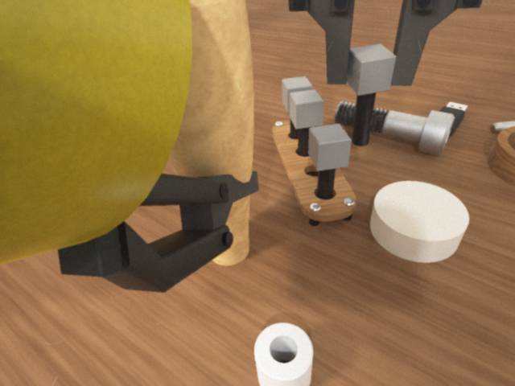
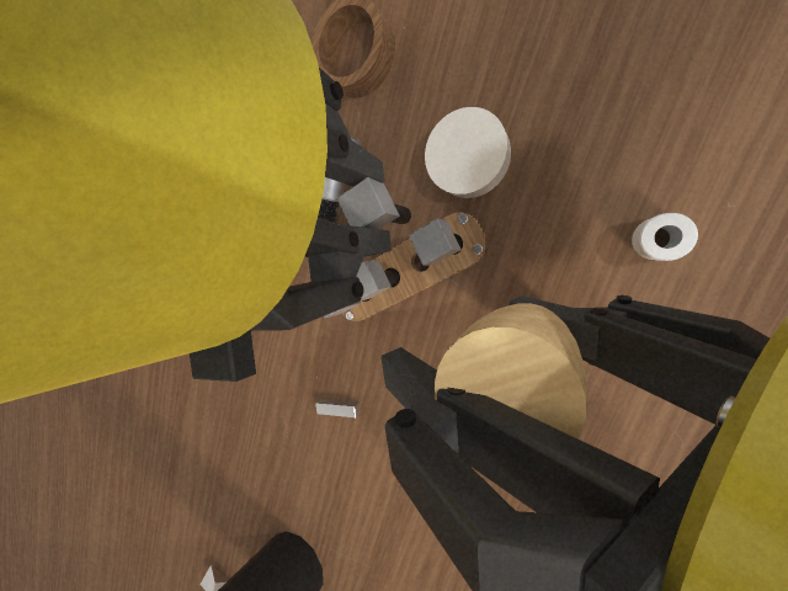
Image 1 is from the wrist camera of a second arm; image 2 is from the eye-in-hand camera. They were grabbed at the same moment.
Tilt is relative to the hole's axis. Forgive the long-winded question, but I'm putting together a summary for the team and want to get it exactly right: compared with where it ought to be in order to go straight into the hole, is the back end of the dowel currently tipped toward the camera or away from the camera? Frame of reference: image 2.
Toward

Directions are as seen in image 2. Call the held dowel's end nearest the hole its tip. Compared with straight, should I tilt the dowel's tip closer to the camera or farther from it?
Closer to the camera.

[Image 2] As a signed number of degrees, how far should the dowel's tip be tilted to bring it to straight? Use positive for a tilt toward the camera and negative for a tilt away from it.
+3°

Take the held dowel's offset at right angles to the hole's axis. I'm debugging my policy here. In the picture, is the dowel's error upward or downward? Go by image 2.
Upward

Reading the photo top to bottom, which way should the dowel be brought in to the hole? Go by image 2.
Toward the bottom
